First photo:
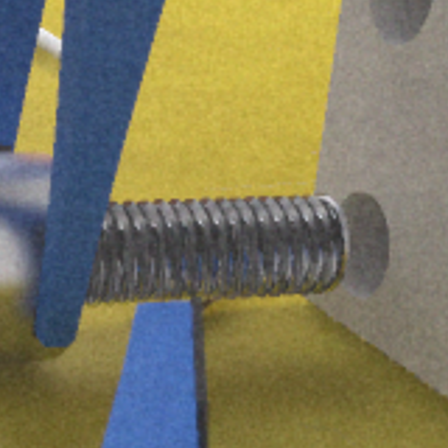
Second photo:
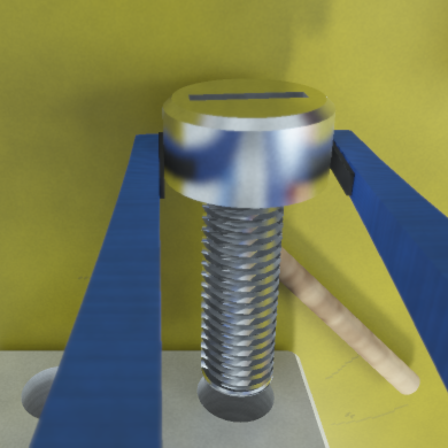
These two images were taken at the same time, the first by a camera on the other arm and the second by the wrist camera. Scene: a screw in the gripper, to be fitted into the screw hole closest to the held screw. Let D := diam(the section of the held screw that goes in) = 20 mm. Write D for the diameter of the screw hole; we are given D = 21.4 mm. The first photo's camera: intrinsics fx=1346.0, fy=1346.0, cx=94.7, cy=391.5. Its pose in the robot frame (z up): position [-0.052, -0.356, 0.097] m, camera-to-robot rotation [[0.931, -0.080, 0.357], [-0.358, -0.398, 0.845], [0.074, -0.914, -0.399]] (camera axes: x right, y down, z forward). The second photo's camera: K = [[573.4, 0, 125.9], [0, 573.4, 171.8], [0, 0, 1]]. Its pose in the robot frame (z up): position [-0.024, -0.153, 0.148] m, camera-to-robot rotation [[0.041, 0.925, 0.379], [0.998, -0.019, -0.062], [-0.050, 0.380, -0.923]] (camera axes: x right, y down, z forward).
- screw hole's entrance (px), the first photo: (359, 245)
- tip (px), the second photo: (236, 372)
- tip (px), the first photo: (326, 243)

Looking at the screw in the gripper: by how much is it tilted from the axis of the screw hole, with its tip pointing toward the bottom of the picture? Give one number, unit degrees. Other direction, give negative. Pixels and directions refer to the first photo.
0.0

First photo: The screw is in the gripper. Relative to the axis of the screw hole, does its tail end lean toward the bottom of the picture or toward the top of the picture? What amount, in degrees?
0.0°
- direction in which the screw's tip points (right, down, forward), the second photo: [0.04, 0.92, 0.38]
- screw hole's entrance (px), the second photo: (235, 392)
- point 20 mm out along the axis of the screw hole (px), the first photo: (271, 249)
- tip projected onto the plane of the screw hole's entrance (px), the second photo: (235, 394)
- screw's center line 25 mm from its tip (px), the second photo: (239, 296)
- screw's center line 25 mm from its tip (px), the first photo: (213, 249)
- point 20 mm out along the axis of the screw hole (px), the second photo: (237, 334)
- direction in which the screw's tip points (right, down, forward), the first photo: [0.93, -0.08, 0.36]
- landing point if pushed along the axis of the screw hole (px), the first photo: (360, 242)
